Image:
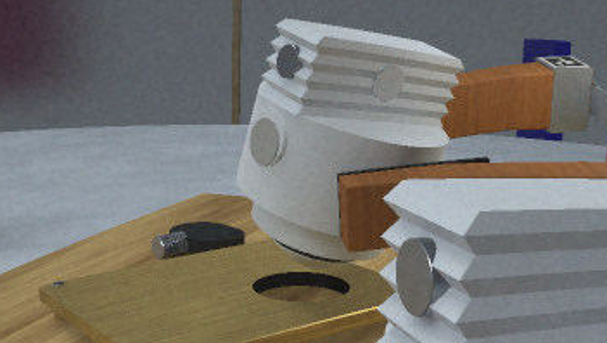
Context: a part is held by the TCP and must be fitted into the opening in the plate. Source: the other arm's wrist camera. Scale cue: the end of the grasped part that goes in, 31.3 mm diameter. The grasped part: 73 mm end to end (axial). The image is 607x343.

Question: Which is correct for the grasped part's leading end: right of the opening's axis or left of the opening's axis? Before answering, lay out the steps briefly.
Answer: Leading end at [309, 258], opening at [301, 285]
Gap along the axis ≈ 9.3 mm
Pushed straight in, it lands at [309, 286]
Its miss has a component of 8.0 px right
Scale that way ≈ 3.1 px/mm
Offset = 8.0 / 3.1 = 2.6 mm
Answer: right
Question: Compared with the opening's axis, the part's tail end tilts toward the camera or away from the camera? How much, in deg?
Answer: toward, 9°
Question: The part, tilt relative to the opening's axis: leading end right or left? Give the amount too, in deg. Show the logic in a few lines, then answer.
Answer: Leading end at [309, 258]
50 mm back along its center line: [354, 111]
If it were straight, that would be at [313, 101]
The difference has a component of 40.2 px right
At about 3.36 px/mm, that's 40.2 / 3.36 = 12.0 mm
Its tail end leans asin(12.0 / 50) = 14° that way, so its leading end points left
Answer: left, 14°
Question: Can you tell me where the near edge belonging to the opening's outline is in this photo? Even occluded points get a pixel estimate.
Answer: [300, 301]
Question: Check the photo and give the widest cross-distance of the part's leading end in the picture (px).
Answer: 44 px
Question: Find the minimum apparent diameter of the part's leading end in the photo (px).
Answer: 18 px
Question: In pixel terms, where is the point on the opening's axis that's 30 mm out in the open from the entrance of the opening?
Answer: [303, 194]
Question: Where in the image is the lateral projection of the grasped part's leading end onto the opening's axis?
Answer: [301, 258]
